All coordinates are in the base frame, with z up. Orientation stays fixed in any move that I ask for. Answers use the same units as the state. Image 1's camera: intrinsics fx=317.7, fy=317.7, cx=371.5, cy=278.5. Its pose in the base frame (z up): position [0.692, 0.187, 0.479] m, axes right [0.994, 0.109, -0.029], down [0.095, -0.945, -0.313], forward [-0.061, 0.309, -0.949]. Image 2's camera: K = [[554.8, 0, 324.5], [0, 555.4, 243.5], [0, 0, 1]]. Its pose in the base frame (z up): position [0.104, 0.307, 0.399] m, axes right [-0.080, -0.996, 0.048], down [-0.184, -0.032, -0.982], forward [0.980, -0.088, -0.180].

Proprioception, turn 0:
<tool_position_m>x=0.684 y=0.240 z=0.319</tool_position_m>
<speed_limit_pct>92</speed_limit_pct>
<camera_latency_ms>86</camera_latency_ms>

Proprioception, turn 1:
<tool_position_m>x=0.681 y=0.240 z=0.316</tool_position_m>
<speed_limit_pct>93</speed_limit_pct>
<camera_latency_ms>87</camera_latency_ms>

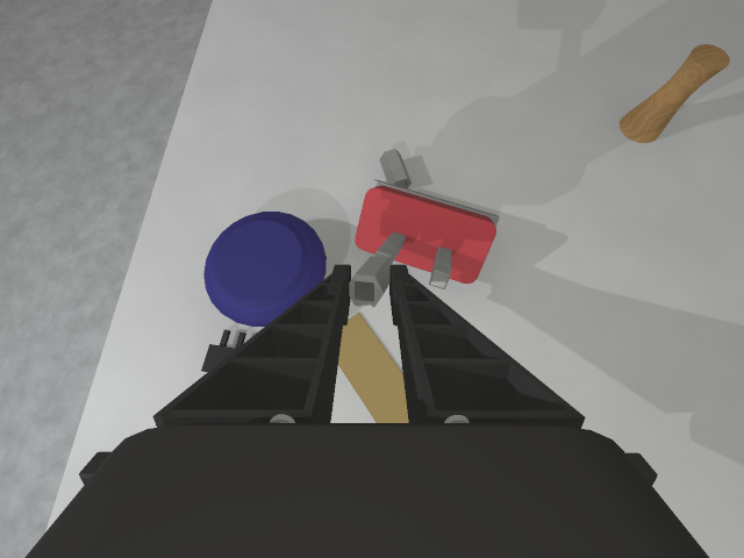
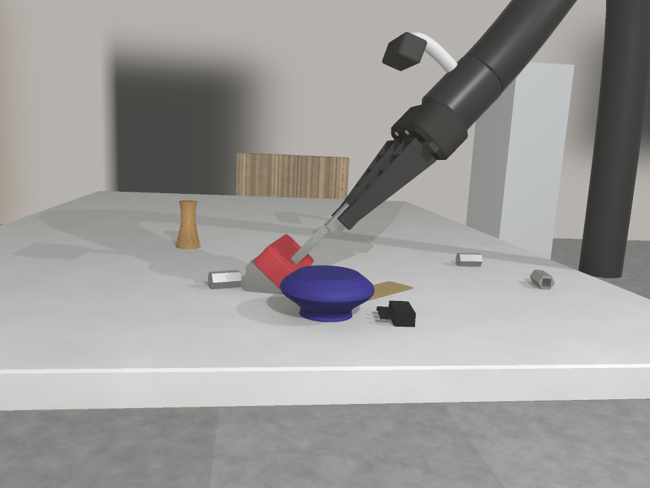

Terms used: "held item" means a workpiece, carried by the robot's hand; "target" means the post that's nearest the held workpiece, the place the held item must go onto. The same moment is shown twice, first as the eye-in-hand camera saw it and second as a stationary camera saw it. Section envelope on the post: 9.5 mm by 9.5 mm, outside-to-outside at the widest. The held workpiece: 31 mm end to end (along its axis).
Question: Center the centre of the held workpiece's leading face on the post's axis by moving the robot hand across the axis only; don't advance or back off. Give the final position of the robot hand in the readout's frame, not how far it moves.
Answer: x=0.682 y=0.244 z=0.320
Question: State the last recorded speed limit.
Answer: 93%
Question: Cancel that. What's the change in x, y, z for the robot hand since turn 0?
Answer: x=-0.003 y=0.000 z=-0.003
